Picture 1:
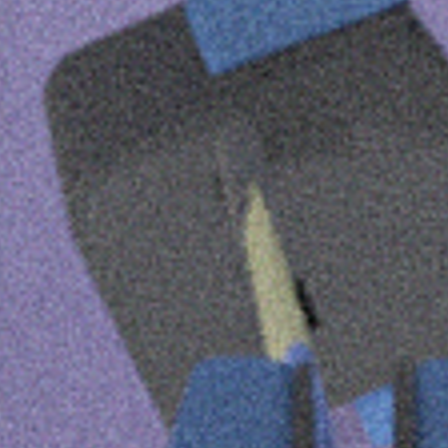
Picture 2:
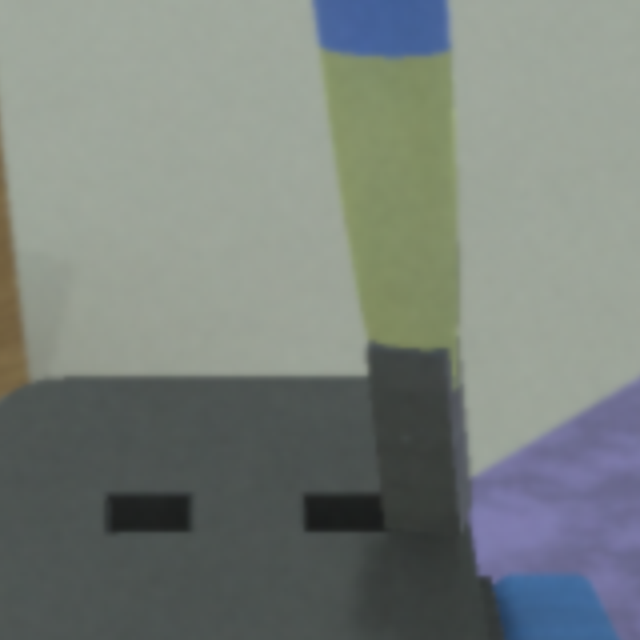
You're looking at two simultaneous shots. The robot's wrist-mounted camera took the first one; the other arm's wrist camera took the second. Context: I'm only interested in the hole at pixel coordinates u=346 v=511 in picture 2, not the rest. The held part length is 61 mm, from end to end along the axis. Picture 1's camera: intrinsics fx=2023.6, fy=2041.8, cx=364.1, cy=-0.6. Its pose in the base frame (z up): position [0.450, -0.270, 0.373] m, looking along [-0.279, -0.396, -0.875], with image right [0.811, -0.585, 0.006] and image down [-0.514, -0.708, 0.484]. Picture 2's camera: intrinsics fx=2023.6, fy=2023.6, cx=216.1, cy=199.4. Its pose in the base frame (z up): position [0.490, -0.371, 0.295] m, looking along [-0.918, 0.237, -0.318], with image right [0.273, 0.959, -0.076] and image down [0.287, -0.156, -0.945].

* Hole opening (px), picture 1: (242, 194)
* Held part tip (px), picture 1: (234, 142)
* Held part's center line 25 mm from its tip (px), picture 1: (285, 337)
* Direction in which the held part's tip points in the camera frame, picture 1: [-0.19, -0.46, 0.86]
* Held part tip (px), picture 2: (429, 517)
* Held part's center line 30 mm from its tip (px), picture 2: (383, 46)
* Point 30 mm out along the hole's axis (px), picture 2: (368, 61)
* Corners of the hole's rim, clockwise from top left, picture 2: (304, 493), (386, 493), (390, 529), (306, 530)
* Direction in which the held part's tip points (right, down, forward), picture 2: [0.13, 0.87, 0.48]
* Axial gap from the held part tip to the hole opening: 0.5 mm
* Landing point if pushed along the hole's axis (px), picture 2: (428, 524)
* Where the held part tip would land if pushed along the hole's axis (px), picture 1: (233, 140)

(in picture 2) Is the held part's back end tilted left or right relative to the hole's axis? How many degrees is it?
Left, 8°

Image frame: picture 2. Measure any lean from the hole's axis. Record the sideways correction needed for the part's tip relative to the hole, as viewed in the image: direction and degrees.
Left, 8°

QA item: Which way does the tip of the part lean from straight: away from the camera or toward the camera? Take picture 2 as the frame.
The tip leans 4° toward the camera.

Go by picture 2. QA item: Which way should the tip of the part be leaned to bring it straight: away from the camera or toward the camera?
The tip should be leaned 4° away from the camera.

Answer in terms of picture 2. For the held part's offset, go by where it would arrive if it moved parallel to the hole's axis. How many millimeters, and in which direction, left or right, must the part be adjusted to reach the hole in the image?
4.8 mm, left

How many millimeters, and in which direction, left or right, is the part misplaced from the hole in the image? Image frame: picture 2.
4.8 mm, right

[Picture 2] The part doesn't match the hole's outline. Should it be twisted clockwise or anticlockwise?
anticlockwise

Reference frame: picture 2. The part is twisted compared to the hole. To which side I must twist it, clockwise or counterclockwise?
Counterclockwise
